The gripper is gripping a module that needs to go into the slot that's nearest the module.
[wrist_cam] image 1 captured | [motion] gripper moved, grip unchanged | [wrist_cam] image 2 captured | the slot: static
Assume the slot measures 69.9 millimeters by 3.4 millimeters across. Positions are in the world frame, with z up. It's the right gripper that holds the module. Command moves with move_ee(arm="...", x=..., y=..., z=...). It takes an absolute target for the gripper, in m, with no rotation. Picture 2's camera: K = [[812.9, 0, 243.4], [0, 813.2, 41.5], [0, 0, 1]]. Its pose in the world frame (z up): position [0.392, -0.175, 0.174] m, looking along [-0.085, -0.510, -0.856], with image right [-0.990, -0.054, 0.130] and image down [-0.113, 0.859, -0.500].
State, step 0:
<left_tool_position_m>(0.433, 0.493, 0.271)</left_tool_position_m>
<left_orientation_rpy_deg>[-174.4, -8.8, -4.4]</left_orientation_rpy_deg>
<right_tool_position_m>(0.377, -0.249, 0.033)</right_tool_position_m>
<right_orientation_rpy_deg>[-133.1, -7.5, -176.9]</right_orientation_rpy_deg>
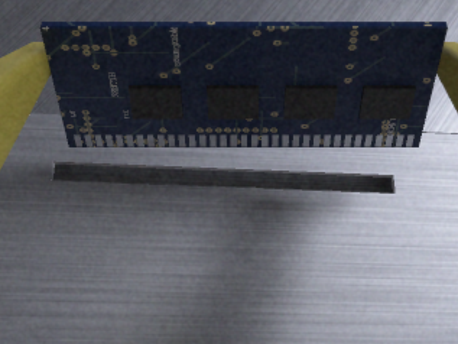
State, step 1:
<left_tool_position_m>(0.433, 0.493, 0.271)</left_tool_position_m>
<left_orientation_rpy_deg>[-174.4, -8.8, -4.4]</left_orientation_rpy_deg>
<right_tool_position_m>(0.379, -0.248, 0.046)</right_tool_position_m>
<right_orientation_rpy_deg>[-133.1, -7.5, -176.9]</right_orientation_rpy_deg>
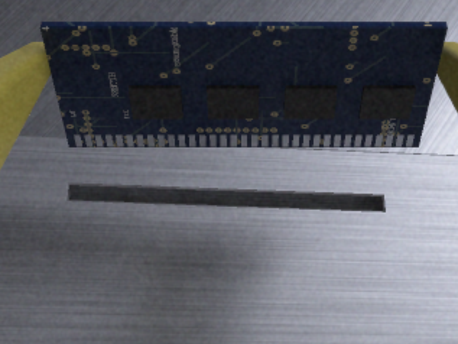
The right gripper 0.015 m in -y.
move_ee(arm="right", x=0.379, y=-0.263, z=0.046)
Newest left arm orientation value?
[-174.4, -8.8, -4.4]
